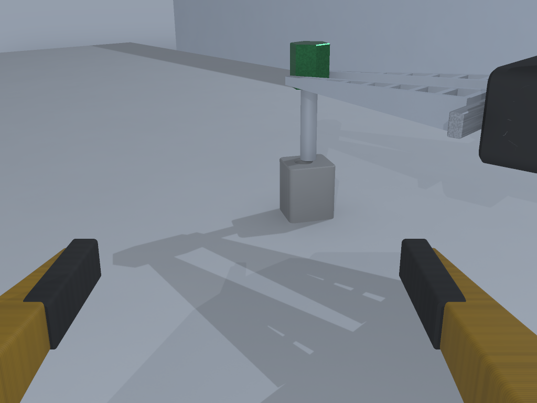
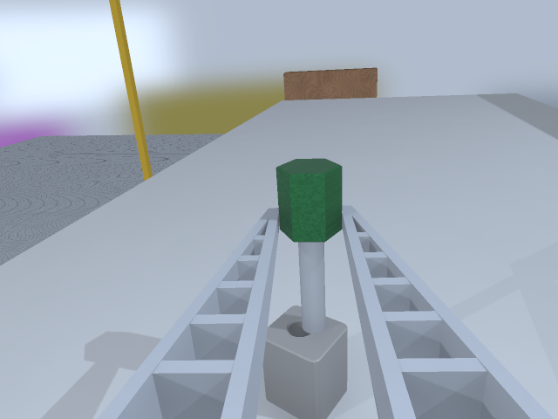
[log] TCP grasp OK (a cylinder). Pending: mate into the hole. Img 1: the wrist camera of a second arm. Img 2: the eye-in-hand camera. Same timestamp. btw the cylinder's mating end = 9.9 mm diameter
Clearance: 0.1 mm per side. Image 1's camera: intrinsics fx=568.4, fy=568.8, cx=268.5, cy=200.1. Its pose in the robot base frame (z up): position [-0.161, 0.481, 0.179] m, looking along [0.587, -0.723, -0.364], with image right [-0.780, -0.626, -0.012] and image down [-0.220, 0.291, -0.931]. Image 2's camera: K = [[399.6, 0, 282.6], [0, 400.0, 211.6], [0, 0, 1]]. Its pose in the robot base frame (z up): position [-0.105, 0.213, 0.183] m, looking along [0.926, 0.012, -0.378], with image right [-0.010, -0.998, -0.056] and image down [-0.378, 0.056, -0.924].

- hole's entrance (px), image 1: (303, 161)
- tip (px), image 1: (308, 158)
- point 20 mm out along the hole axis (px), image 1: (303, 129)
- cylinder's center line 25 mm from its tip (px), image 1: (308, 118)
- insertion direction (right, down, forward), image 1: [0.01, 0.93, 0.36]
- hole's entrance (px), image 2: (300, 327)
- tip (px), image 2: (313, 326)
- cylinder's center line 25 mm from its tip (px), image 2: (312, 274)
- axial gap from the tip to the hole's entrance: 0 mm
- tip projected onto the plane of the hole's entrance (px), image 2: (313, 326)
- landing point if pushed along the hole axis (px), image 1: (308, 159)
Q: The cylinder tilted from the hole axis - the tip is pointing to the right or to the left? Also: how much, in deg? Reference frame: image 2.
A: 0°
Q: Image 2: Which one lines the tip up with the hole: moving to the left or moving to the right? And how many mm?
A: 6 mm left
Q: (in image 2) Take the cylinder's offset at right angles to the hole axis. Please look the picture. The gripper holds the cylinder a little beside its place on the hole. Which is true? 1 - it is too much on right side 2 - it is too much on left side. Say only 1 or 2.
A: 1
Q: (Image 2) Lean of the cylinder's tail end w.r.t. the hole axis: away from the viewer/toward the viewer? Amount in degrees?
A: 0°
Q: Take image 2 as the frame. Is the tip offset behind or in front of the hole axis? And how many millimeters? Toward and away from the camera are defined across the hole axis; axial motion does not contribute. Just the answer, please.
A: 1 mm behind
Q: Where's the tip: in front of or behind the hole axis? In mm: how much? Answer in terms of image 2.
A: 1 mm behind
